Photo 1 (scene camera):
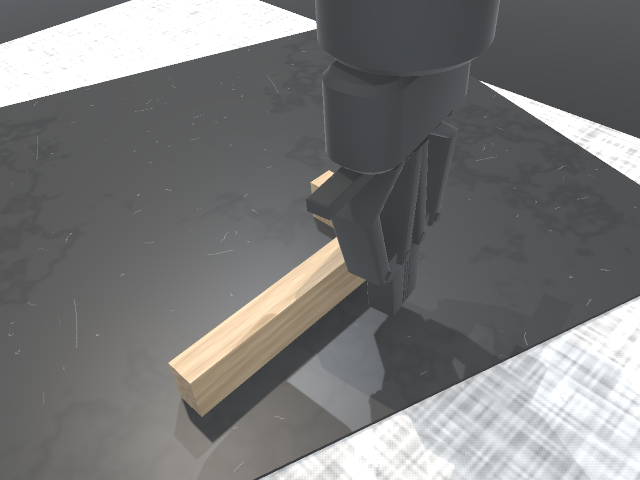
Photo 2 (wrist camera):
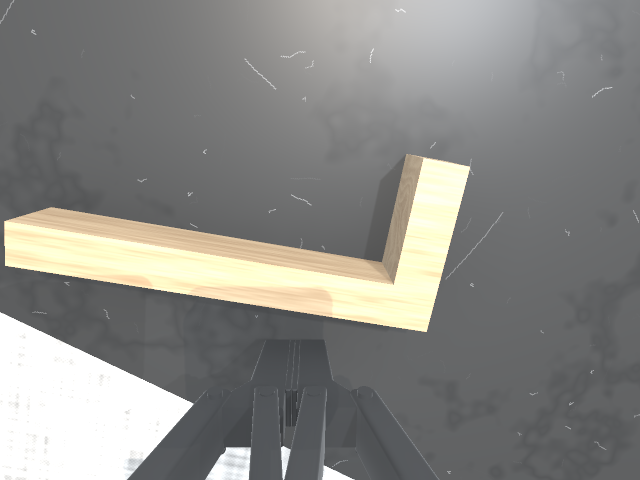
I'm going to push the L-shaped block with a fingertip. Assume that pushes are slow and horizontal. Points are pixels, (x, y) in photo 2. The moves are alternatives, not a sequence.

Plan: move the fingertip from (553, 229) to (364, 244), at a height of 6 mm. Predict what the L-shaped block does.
It slides along with almost no turn.

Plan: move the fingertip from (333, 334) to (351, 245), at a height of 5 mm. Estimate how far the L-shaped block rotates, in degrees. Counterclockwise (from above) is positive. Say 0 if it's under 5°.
19

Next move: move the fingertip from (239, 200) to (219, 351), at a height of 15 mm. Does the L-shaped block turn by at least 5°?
Yes.
